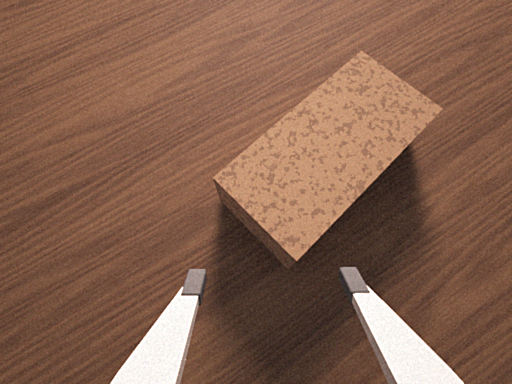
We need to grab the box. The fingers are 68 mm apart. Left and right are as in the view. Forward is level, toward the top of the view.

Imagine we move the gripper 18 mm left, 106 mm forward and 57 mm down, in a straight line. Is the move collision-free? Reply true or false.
false

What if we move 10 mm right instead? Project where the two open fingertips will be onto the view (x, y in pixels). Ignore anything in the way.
(225, 274) and (357, 272)

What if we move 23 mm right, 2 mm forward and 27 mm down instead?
(251, 275) and (364, 273)

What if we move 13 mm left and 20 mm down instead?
(189, 277) and (307, 275)
